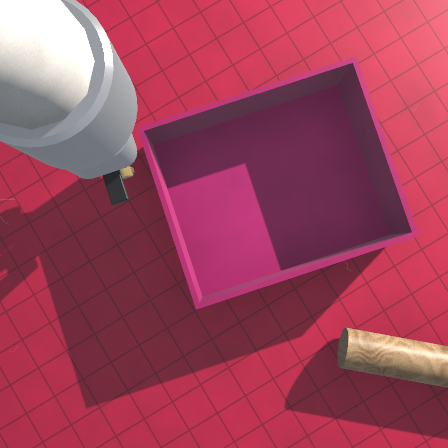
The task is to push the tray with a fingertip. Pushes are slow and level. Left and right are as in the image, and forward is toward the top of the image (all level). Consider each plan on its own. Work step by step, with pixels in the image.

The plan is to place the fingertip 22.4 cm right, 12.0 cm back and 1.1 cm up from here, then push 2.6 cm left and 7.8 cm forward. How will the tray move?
Center of mass: [272, 187]
Path: [404, 303] to [370, 204]
Looking along the push, its line passes 6.8 cm right of the center of mass.
Pushing on the right turns it counterclockwise.
Answer: It slides, and turns counterclockwise by about 20° (seen from above).

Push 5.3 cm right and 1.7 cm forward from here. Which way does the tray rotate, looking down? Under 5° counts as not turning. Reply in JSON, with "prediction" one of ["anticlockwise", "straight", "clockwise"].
Center of mass: [272, 187]
Path: [123, 155] to [187, 134]
Looking along the push, its line passes 6.4 cm left of the center of mass.
Pushing on the left turns it clockwise.
Answer: {"prediction": "clockwise"}
